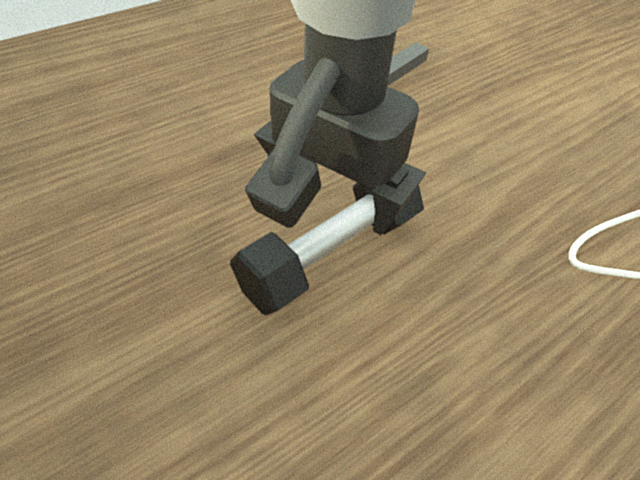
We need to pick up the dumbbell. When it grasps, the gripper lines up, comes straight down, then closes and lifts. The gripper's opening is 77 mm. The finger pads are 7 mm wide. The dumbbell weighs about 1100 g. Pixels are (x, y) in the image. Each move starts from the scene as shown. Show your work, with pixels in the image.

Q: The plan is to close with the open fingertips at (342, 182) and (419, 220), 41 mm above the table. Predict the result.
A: Way in: clear.
The fingers overlap it by 13 mm from their tips.
They meet a corner or a slope.
That's too steep for friction to hold.
Answer: It slips out of the fingers as they lift.

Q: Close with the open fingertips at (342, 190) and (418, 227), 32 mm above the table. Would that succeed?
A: Way in: clear.
The fingers overlap it by 21 mm from their tips.
They meet a corner or a slope.
That's too steep for friction to hold.
Answer: No
